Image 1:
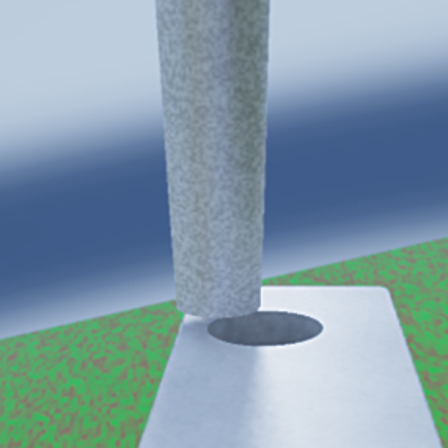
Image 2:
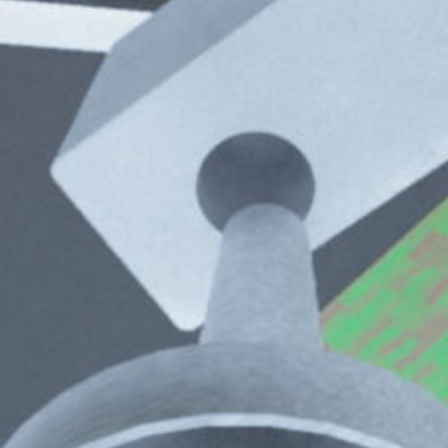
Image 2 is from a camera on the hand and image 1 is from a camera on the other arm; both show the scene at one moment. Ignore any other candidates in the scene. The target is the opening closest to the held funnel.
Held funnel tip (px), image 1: (218, 305)
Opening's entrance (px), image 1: (265, 327)
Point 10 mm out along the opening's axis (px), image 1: (264, 256)
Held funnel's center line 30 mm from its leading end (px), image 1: (214, 79)
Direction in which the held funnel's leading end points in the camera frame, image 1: [-0.01, 0.93, 0.38]
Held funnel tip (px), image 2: (265, 244)
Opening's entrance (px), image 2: (255, 188)
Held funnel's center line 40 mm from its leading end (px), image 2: (258, 398)
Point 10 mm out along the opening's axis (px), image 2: (254, 216)
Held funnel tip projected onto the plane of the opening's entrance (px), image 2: (265, 238)
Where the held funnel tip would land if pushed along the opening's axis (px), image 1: (219, 320)

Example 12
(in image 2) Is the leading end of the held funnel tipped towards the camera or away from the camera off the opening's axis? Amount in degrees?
0°

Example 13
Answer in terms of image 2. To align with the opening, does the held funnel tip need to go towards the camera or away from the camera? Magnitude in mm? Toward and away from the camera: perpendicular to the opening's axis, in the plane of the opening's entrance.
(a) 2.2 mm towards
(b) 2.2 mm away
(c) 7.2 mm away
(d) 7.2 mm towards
d

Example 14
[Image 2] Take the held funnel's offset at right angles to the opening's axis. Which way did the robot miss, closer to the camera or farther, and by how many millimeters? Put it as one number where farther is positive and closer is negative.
+7.2 mm

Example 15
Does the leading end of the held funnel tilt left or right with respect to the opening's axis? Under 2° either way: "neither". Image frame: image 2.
neither

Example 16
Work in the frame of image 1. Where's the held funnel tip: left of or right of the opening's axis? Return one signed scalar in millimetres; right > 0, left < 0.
-6.4
